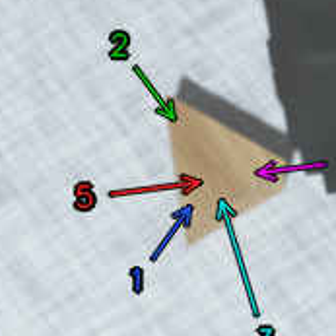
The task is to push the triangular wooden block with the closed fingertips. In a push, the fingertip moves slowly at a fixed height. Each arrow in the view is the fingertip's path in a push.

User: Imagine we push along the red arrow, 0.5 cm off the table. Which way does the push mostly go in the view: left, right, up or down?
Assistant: right

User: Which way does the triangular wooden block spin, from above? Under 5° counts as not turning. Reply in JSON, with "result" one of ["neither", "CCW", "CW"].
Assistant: {"result": "neither"}
